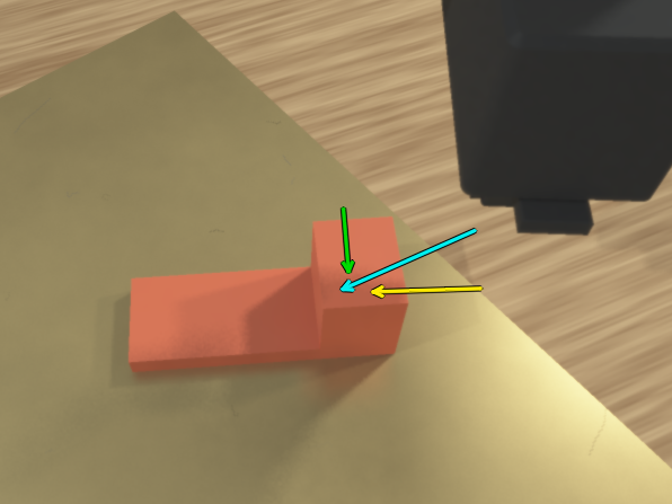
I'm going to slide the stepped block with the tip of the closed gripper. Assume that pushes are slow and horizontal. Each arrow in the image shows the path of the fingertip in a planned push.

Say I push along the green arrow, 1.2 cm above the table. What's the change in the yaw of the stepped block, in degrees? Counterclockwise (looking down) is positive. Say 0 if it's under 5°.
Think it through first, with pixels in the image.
The push goes from (343, 208) to (348, 271).
In the image, it goes mostly down.
The center of mass is at (307, 299). Projected to the push's height, it's at (307, 304).
The push's line passes right of the center of mass.
Pushing down, right of the center of mass, turns it clockwise.
Answer: -26
